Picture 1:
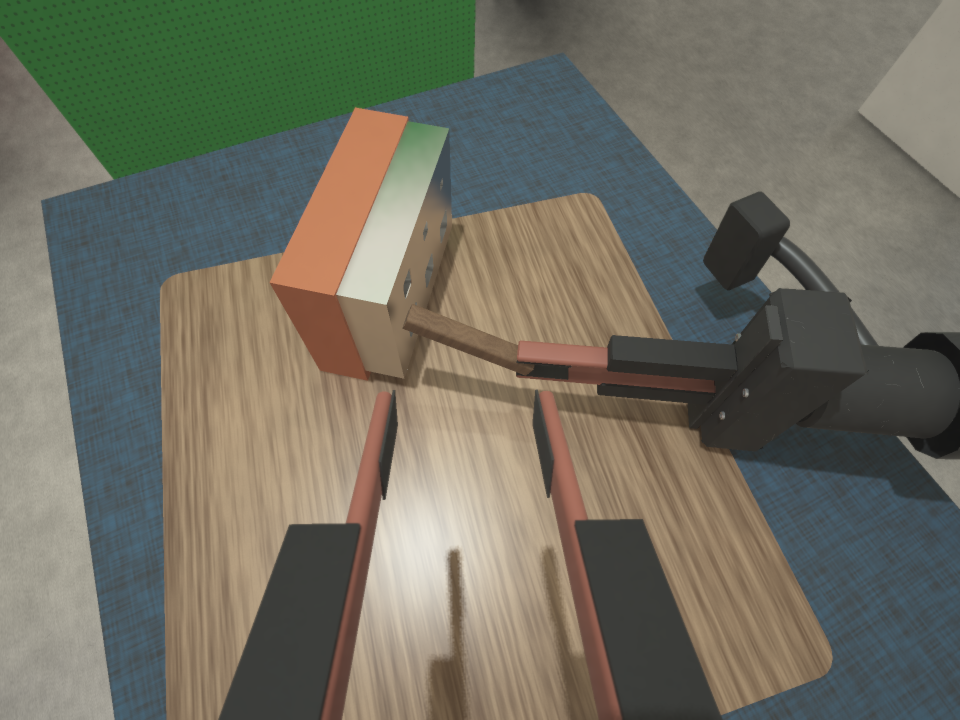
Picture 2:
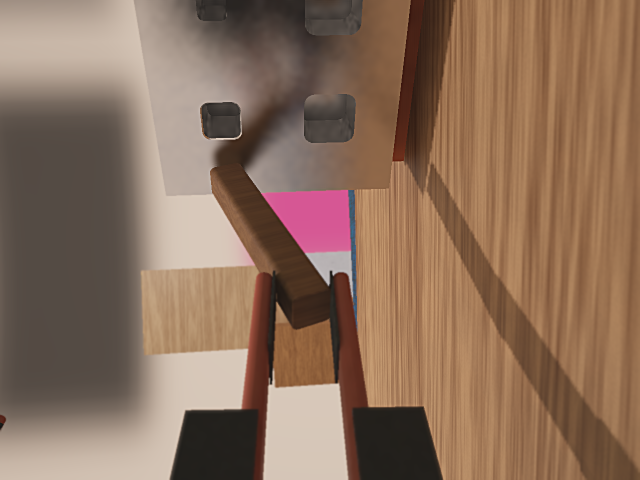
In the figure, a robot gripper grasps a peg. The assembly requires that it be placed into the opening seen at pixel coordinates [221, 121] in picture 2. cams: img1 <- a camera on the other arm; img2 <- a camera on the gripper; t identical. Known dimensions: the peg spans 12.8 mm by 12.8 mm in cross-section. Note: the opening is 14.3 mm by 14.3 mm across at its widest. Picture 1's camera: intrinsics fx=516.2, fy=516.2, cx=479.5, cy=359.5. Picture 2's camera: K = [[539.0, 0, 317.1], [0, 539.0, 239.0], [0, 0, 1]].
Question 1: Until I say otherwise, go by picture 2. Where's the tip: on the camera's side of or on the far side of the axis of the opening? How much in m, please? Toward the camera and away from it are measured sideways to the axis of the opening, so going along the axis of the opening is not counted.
far side, 0.022 m
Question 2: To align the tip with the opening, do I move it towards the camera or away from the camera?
towards
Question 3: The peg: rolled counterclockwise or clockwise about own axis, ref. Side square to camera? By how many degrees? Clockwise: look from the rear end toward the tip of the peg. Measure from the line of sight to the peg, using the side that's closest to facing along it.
clockwise, 24.7 degrees
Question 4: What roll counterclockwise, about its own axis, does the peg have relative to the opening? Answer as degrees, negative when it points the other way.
-0.1
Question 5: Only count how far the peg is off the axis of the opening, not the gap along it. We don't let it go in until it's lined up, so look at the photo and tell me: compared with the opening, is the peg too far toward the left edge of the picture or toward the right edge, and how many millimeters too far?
Toward the right edge, 4 mm
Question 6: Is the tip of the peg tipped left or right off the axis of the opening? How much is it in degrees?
left, 19.2 degrees
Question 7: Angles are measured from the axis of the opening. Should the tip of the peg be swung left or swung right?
It should be swung right.
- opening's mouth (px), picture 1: (407, 283)
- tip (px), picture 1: (407, 316)
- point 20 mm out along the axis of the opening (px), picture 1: (439, 290)
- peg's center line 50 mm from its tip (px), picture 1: (484, 346)
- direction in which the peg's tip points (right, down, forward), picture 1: [-0.91, -0.35, -0.23]
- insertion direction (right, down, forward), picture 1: [-0.98, -0.20, 0.07]
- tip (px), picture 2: (226, 179)
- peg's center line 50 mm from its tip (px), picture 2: (272, 248)
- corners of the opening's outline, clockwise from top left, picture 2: (200, 103), (239, 103), (241, 138), (204, 139)
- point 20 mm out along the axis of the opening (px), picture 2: (219, 144)
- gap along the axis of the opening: 0.006 m
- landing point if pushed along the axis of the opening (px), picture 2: (226, 171)
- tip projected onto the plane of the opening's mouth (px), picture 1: (397, 314)
